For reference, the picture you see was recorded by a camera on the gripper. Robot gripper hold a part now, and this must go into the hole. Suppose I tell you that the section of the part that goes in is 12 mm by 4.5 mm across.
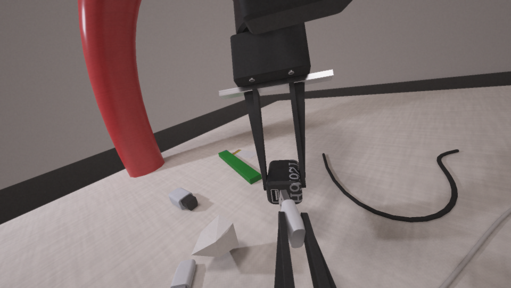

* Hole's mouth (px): (275, 195)
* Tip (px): (282, 196)
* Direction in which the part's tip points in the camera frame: [-0.12, -0.41, 0.90]
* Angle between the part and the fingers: 9°
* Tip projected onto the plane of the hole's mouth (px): (282, 183)
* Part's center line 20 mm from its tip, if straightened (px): (281, 219)
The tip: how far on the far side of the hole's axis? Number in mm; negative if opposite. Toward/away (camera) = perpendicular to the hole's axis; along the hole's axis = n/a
-13.2
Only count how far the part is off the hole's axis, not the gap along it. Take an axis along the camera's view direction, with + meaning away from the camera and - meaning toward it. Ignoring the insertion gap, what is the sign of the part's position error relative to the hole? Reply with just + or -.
-
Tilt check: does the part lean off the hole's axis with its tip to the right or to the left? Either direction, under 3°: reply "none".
Left
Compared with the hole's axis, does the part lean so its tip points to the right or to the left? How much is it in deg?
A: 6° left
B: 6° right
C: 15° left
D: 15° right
C
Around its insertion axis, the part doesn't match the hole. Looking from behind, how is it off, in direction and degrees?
Clockwise by 9°
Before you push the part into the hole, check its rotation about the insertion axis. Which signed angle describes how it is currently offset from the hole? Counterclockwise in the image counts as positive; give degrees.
-9°
